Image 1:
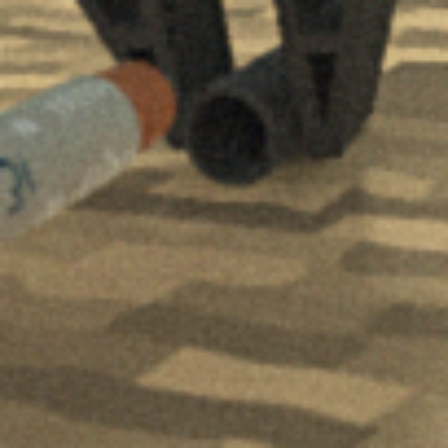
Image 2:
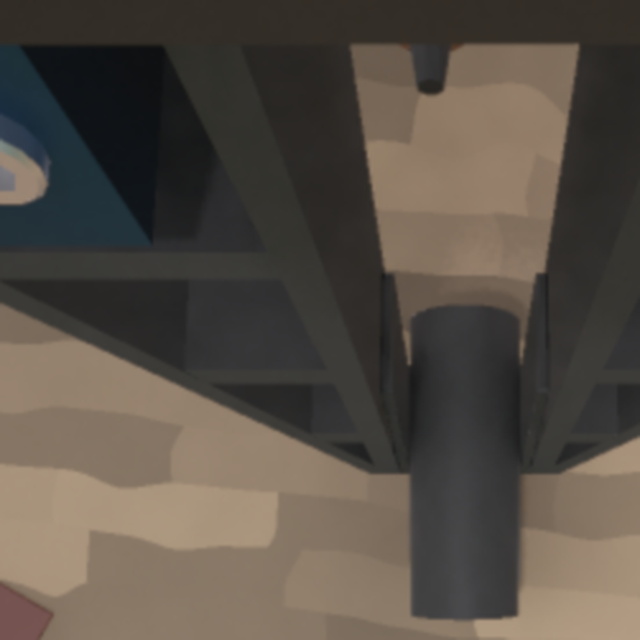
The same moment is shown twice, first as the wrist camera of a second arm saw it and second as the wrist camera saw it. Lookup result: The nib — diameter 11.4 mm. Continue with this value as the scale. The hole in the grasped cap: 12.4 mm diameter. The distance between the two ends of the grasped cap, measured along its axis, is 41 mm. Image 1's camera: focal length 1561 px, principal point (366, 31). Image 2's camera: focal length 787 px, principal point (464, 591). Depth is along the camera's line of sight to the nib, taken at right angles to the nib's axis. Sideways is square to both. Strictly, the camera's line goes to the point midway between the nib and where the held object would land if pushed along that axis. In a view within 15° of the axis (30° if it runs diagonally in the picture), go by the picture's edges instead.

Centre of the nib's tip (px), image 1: (165, 87)
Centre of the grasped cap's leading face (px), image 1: (228, 136)
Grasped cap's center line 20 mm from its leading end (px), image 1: (285, 98)
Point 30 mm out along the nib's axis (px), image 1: (264, 32)
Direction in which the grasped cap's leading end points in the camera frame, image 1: [-0.36, 0.23, -0.90]
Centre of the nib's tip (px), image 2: (430, 87)
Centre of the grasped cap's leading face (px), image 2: (464, 320)
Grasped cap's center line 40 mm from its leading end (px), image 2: (464, 605)
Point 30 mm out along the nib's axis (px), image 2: (431, 341)
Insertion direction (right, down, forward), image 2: [0.00, -1.00, -0.06]
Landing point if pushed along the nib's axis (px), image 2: (464, 145)
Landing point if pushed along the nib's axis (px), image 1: (147, 189)
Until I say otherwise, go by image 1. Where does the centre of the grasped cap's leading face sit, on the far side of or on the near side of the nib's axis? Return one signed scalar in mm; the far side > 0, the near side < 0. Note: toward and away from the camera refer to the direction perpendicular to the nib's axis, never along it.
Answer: 10.4
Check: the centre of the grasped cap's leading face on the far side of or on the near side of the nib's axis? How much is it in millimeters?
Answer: Far side, 10.4 mm
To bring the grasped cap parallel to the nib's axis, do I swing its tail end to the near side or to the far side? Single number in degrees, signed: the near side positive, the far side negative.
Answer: 0
